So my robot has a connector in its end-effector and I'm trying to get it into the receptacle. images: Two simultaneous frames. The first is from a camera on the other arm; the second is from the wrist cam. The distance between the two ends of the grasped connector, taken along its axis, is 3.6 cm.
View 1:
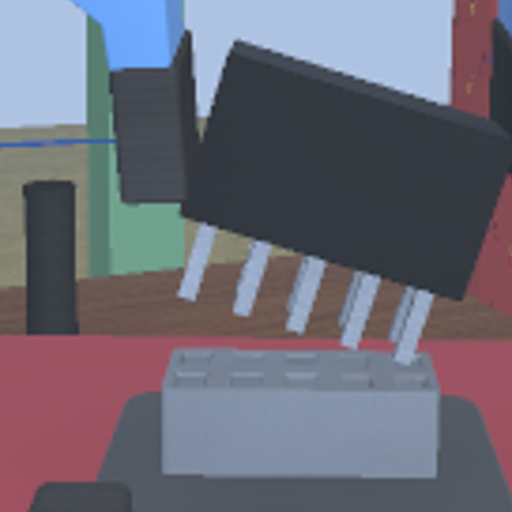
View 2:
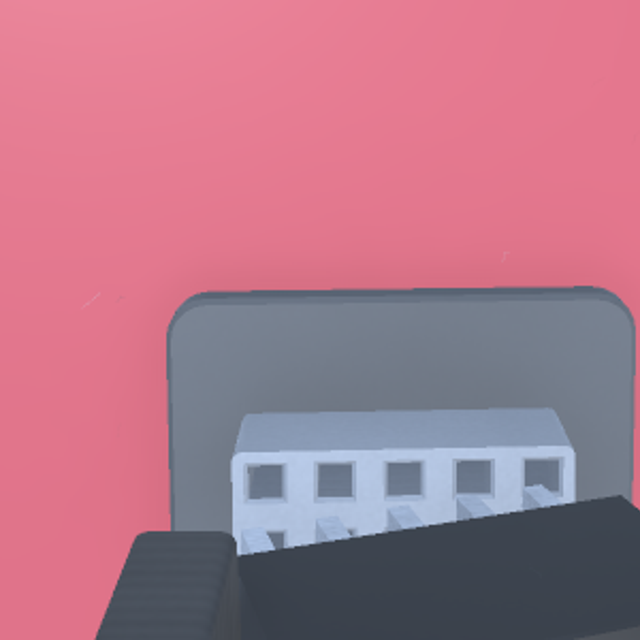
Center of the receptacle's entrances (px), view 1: (301, 369)
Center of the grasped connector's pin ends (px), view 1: (294, 318)
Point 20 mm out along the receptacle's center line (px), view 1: (303, 238)
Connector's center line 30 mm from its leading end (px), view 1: (358, 125)
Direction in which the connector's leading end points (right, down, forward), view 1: [-0.30, 0.94, 0.15]
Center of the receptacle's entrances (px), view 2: (404, 513)
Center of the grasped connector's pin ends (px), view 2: (397, 551)
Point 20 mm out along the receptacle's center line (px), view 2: (412, 599)
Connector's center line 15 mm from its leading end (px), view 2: (446, 618)
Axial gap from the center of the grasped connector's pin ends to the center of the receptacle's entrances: 8.1 mm
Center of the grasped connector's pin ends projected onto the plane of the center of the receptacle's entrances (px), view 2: (395, 520)
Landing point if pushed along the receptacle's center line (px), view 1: (293, 371)
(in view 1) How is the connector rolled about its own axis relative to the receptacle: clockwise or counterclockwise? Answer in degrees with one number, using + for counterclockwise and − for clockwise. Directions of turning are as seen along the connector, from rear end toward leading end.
0.0
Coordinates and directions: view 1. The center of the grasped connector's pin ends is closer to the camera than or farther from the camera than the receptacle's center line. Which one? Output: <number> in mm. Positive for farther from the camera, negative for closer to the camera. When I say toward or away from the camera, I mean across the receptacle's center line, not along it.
-0.7
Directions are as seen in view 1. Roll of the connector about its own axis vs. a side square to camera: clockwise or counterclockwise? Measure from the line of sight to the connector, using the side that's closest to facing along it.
Counterclockwise
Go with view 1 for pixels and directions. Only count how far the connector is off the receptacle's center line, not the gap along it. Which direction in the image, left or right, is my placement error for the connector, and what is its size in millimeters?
Left, 1.1 mm
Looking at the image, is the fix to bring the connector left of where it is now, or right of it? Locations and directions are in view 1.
The fix is to bring it right.
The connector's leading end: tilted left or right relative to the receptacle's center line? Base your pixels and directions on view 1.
Left
